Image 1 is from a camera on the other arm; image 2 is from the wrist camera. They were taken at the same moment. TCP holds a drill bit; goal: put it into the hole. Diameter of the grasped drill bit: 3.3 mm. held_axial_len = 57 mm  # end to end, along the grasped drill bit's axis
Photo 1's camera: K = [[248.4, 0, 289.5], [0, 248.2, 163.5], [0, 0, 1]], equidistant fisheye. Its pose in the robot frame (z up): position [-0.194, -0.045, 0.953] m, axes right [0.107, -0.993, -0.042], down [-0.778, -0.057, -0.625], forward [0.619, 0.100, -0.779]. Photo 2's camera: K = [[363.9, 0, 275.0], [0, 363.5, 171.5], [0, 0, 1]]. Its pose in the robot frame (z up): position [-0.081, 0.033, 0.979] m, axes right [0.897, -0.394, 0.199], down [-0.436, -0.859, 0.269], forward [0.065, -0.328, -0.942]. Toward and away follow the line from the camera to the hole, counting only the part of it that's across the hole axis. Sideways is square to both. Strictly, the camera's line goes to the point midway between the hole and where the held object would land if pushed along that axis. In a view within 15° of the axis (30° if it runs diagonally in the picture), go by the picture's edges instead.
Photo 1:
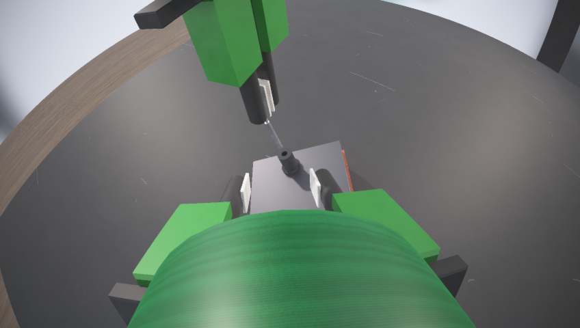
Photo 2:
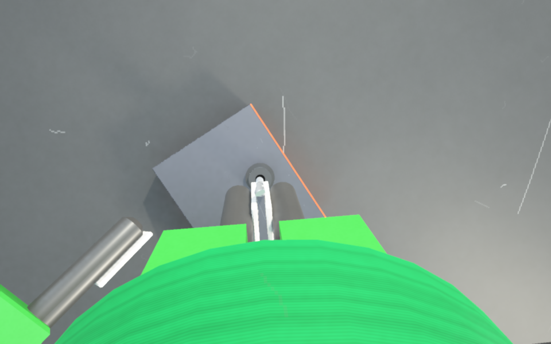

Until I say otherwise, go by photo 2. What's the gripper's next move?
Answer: It's lined up and straight, so slide it straight in.
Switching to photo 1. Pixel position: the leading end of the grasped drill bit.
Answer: [280, 147]
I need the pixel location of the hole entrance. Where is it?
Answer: [284, 153]
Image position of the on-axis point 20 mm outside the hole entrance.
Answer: [274, 135]
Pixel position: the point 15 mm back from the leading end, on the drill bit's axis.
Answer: [272, 133]
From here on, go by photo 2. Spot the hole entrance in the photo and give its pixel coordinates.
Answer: [260, 179]
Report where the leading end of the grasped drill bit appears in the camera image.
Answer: [259, 180]
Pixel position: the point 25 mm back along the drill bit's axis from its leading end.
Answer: [259, 184]
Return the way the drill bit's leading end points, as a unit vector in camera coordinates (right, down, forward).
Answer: [-0.05, -0.04, 1.00]
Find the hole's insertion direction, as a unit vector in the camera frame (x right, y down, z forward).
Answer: [-0.05, -0.04, 1.00]
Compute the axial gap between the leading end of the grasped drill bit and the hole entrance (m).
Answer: 0.0075
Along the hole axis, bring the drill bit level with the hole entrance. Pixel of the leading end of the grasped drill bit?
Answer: [259, 179]
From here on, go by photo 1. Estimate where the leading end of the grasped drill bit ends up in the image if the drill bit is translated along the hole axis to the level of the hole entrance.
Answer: [284, 153]
